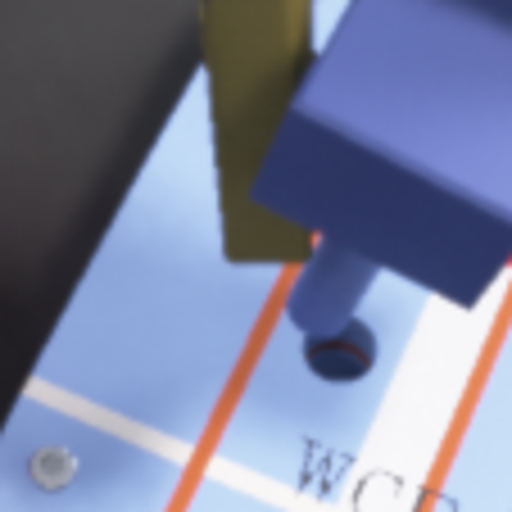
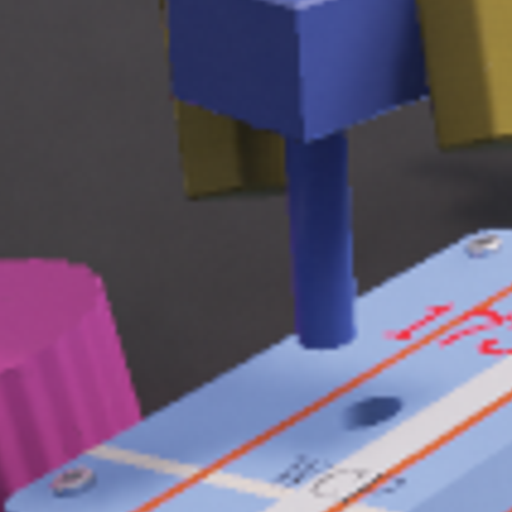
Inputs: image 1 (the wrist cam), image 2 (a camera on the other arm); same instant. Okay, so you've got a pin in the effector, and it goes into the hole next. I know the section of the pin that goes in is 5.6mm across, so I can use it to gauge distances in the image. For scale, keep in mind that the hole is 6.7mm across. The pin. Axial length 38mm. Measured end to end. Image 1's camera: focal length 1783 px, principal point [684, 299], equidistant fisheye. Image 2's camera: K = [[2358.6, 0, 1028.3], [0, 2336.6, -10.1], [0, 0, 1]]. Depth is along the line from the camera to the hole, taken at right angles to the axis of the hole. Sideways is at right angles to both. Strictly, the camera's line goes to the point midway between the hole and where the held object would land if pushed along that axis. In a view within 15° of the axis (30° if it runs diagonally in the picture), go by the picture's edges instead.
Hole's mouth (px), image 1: [340, 348]
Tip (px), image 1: [318, 307]
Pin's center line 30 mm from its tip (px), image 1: [424, 129]
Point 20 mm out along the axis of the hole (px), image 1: [355, 245]
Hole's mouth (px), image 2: [368, 412]
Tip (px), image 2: [326, 337]
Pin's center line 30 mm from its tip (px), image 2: [310, 45]
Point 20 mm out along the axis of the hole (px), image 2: [320, 224]
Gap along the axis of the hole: 8.3 mm
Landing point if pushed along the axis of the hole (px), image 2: [346, 414]
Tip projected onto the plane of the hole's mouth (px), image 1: [313, 347]
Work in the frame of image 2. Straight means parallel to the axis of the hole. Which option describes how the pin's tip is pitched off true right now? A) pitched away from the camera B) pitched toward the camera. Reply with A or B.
A
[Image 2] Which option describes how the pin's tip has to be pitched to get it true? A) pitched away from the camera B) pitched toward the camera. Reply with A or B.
B
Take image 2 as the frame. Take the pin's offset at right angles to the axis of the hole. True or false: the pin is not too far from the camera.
False
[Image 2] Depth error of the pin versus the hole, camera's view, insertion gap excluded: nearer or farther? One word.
farther
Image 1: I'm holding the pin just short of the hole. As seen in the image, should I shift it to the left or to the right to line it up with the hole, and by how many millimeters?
To the right, 2.3 mm
